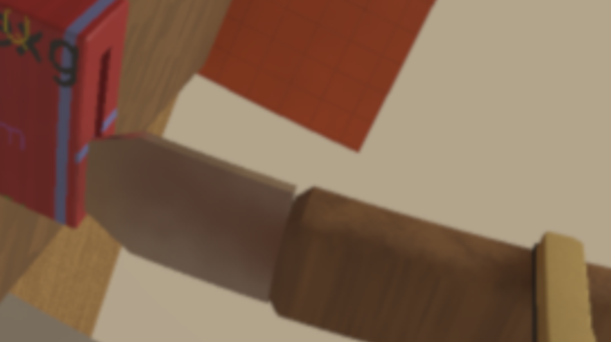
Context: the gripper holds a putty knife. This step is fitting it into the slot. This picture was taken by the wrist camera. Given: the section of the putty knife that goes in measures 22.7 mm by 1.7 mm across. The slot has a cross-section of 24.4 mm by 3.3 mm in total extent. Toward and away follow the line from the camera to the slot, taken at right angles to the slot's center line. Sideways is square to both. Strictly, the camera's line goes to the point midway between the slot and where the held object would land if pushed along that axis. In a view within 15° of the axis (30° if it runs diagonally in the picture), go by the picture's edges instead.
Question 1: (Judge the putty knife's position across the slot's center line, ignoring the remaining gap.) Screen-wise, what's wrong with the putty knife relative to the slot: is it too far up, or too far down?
It's too far down on the screen.
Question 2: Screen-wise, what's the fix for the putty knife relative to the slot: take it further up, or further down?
Take it further up on the screen.
